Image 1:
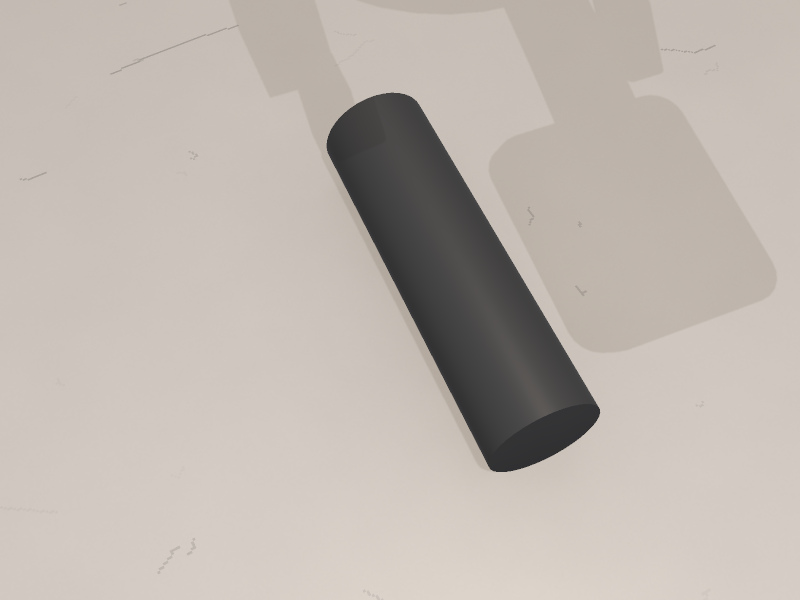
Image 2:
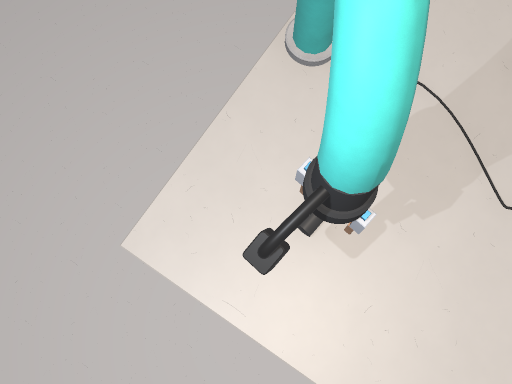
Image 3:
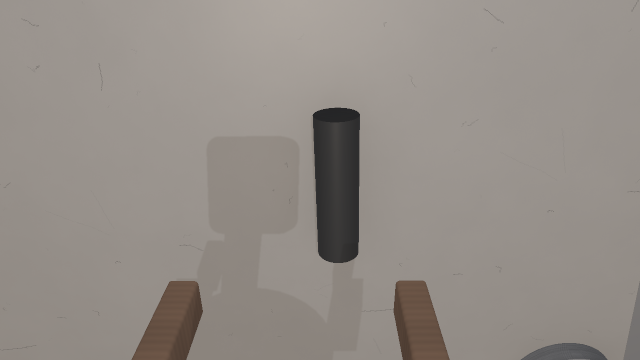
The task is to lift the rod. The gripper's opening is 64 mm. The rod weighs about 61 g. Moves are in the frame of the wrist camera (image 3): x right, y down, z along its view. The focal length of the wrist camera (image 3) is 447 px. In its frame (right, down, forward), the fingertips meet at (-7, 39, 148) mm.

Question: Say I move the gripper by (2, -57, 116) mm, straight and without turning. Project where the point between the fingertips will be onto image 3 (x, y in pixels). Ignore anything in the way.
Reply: (309, 148)

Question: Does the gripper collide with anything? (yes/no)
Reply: no

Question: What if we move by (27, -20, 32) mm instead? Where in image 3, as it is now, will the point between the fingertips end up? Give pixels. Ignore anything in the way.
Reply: (368, 225)
